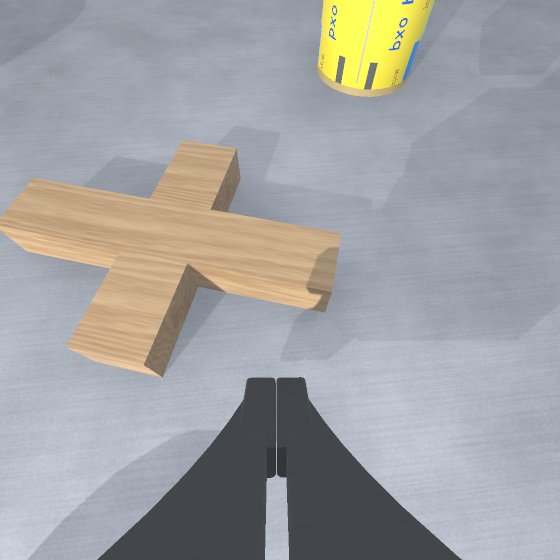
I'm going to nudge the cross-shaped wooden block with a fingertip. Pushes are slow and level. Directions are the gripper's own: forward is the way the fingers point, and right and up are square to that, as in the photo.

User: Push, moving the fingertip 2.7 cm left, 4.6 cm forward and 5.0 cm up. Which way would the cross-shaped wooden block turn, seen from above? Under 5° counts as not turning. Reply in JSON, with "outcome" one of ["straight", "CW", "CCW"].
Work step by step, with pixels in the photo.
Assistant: The push goes from (276, 389) to (214, 231).
In the photo, it goes mostly up.
The center of mass is at (174, 242). Projected to the push's height, it's at (172, 238).
The push's line passes right of the center of mass.
Pushing up, right of the center of mass, turns it counterclockwise.
Answer: {"outcome": "CCW"}

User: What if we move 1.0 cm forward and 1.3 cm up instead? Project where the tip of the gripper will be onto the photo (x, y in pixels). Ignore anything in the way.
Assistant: (275, 342)

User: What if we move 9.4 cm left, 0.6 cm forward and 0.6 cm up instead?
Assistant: (8, 368)
